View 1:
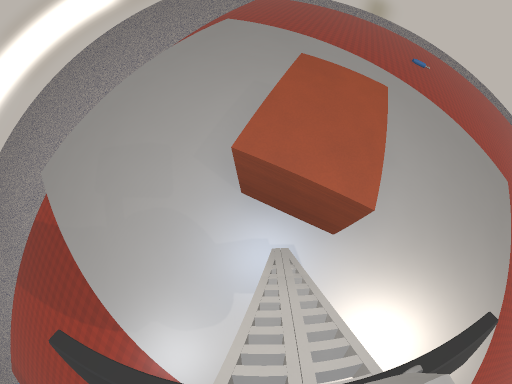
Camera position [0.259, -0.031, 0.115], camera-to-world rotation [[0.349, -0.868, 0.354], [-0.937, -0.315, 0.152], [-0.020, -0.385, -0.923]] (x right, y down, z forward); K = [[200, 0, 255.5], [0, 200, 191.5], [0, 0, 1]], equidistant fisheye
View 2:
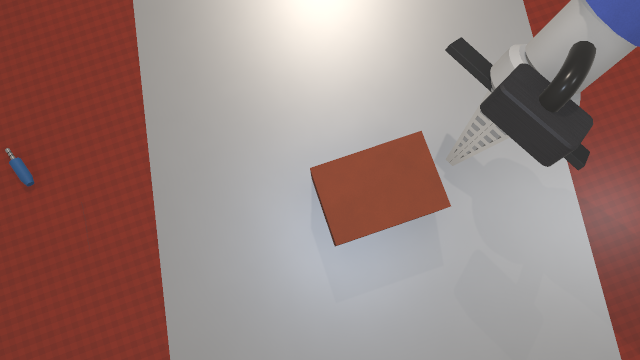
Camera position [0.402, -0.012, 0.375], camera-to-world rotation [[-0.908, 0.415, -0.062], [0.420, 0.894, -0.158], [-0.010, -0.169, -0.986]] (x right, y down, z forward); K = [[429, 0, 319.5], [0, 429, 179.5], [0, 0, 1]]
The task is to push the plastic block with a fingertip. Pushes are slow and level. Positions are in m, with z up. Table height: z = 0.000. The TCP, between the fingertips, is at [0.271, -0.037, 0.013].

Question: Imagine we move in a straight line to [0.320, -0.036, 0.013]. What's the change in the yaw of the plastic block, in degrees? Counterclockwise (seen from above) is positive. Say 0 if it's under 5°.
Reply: 0
